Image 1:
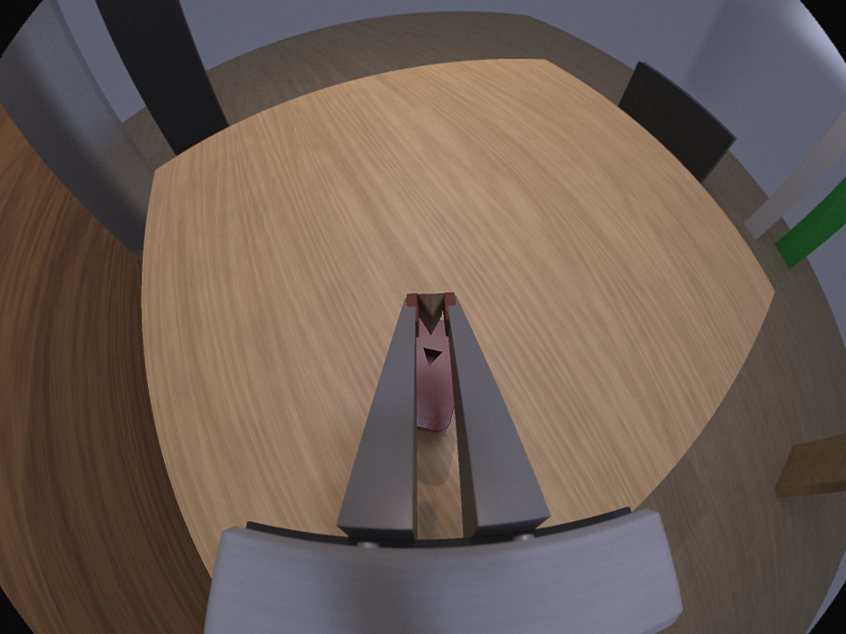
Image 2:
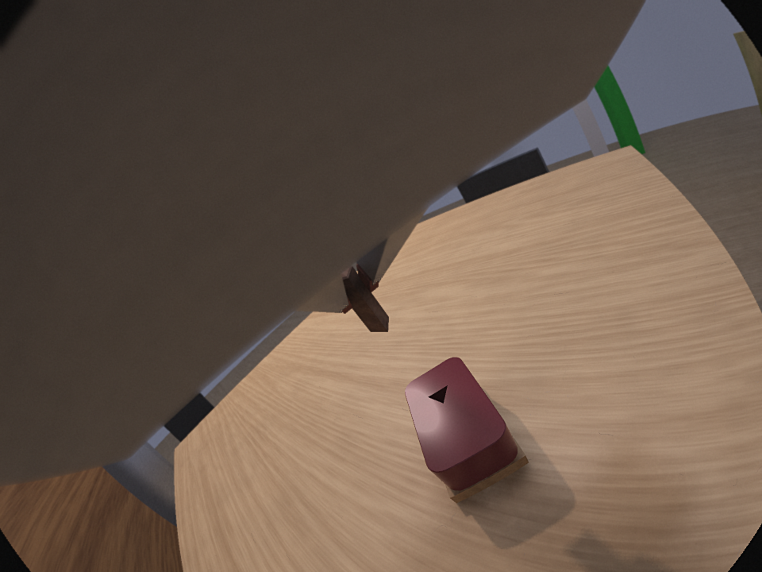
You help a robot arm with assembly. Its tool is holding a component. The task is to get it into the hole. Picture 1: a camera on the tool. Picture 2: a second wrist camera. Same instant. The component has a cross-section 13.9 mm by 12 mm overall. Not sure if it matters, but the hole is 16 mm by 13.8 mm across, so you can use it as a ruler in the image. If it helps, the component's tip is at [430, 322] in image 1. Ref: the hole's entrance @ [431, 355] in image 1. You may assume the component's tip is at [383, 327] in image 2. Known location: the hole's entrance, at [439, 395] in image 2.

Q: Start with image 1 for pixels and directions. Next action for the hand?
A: Swing the component's upper end 7° to the far side, pivoting on its bottom. Roll it 15° clockwise, as seen from its upper end. Move the component 4.1 mm right and 0.9 mm to the near side. Then slide it straight in.
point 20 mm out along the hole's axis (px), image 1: [433, 347]
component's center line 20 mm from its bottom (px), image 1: [430, 313]
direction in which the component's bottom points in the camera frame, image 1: [0.02, 0.26, 0.97]
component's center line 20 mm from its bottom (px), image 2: [363, 302]
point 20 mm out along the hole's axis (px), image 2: [426, 376]
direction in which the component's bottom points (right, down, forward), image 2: [0.52, 0.75, 0.41]
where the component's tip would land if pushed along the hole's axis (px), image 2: [434, 397]
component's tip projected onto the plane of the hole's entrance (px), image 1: [426, 353]
